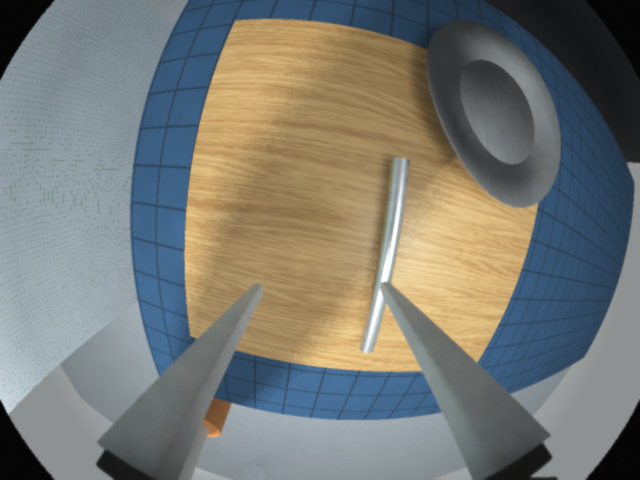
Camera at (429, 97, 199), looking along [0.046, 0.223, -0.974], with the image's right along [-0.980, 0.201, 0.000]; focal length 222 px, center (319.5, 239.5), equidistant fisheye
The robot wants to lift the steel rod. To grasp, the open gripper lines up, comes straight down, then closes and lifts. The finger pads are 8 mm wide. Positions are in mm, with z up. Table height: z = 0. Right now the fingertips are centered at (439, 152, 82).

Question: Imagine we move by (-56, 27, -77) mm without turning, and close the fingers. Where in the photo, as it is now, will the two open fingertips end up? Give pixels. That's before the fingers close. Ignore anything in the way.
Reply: (348, 267) and (417, 264)

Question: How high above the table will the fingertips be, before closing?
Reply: 5 mm

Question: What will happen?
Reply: It's held firmly, and lifts cleanly.

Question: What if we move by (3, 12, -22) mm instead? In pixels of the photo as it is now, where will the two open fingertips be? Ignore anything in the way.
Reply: (271, 290) and (370, 289)

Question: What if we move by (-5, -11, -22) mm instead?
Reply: (272, 258) and (376, 256)

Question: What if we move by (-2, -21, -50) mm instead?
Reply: (274, 236) and (363, 235)

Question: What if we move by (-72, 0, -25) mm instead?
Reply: (374, 253) and (459, 250)
